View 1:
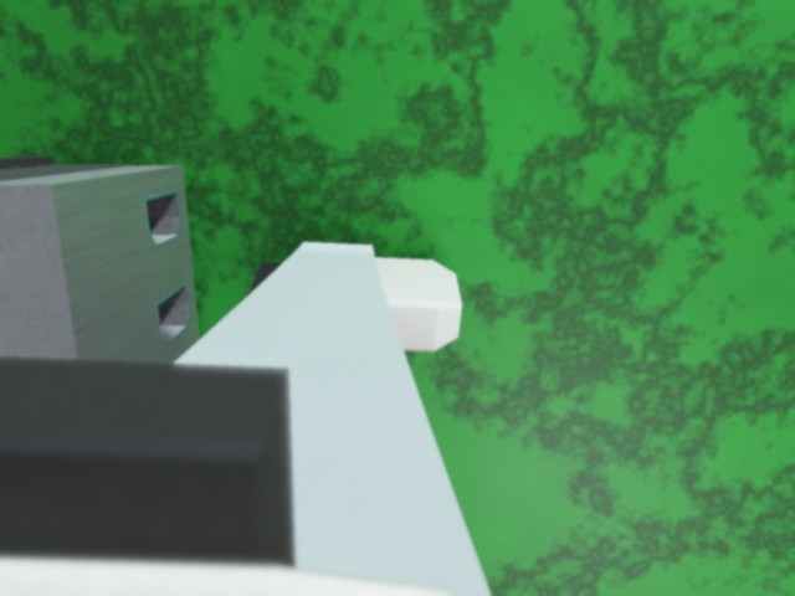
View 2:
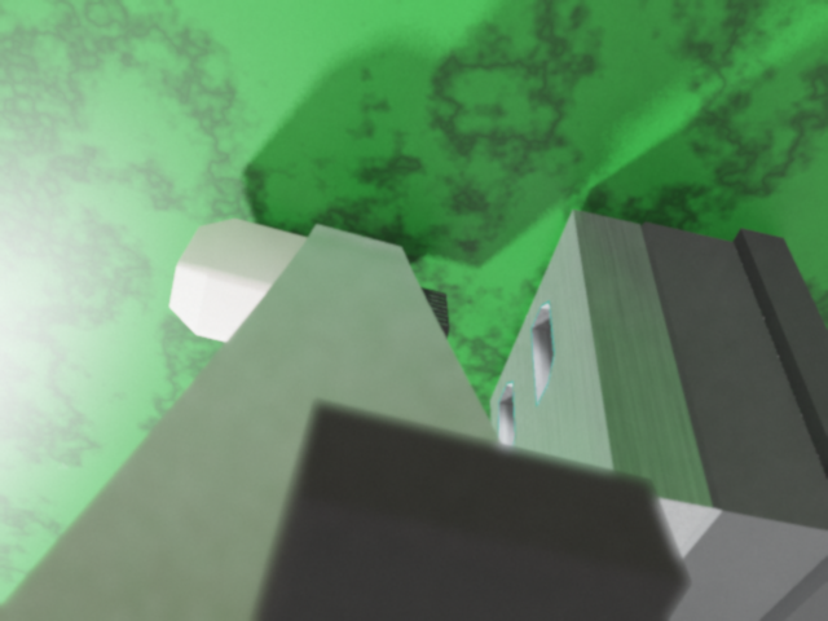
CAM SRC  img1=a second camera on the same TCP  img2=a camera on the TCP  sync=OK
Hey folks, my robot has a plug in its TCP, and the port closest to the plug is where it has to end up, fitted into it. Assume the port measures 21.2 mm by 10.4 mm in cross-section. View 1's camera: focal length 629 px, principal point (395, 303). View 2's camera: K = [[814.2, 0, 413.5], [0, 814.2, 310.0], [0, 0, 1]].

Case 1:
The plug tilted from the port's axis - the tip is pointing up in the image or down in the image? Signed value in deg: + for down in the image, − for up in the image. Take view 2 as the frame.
3
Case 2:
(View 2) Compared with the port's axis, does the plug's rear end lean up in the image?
Yes
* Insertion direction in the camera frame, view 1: [-1.00, 0.01, -0.01]
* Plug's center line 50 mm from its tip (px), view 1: (451, 304)
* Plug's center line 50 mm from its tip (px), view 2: (192, 266)
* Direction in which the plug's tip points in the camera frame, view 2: [0.96, 0.25, 0.14]
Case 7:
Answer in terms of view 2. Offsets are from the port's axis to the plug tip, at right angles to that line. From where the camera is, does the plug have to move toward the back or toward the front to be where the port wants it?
front
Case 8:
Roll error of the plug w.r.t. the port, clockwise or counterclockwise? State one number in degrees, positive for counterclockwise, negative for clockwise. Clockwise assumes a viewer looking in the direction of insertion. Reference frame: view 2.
13
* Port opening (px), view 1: (174, 314)
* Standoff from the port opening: 19.8 mm
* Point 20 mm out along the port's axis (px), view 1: (254, 313)
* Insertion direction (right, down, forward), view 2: [0.97, 0.20, 0.10]
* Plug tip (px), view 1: (255, 296)
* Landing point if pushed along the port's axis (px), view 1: (176, 297)
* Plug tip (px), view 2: (441, 331)
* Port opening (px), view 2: (542, 346)
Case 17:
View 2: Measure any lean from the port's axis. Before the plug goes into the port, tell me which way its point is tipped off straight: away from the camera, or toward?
Away
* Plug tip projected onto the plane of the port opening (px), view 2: (535, 350)
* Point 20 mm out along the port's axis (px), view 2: (444, 326)
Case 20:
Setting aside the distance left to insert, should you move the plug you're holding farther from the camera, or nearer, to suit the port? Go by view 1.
Nearer
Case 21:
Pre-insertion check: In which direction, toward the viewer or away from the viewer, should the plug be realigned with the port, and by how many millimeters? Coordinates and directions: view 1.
Toward the viewer, 1.5 mm
